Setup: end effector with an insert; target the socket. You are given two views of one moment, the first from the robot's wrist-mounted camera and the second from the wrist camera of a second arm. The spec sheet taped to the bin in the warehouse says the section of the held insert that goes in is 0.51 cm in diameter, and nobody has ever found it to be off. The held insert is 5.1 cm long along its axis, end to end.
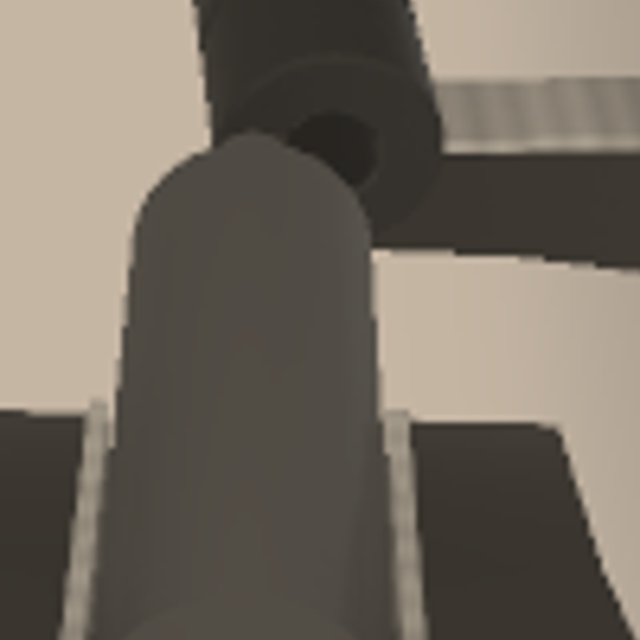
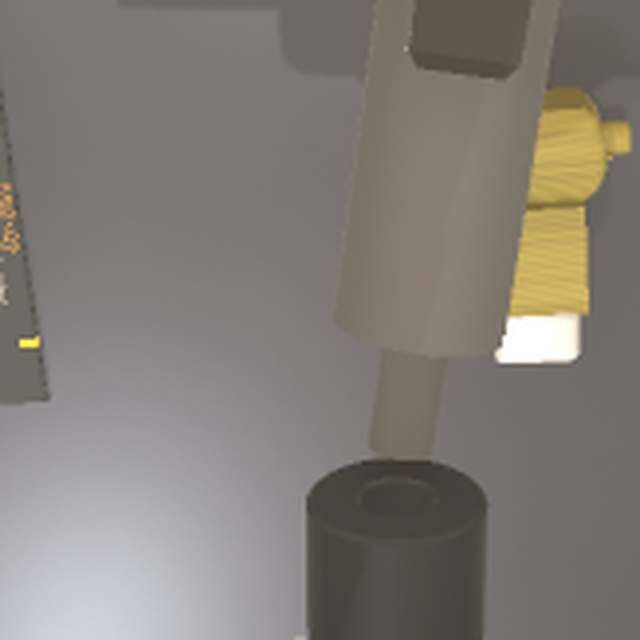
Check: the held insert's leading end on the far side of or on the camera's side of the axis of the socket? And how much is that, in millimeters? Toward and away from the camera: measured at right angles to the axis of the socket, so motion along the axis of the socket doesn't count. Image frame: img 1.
Camera's side, 1.0 mm
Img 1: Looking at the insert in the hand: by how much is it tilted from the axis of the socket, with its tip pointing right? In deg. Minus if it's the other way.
4
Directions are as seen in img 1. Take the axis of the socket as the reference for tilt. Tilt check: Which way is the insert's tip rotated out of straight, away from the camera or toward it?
The tip is rotated 8° away from the camera.
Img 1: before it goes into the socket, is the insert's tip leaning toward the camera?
no
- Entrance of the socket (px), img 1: (331, 156)
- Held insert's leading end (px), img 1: (253, 171)
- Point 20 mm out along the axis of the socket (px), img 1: (373, 372)
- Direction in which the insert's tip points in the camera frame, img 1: [0.02, -0.30, 0.95]
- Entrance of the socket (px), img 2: (397, 496)
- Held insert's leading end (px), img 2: (400, 448)
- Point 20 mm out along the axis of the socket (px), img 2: (399, 241)
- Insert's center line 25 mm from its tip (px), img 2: (448, 127)
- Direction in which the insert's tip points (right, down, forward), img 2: [-0.14, 0.96, 0.22]
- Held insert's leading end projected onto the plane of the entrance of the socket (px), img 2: (400, 467)
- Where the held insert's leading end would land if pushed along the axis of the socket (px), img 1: (251, 156)
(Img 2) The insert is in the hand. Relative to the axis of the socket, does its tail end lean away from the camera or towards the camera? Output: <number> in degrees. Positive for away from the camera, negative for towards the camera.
5
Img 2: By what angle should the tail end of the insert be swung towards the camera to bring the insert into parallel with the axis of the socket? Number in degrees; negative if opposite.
5
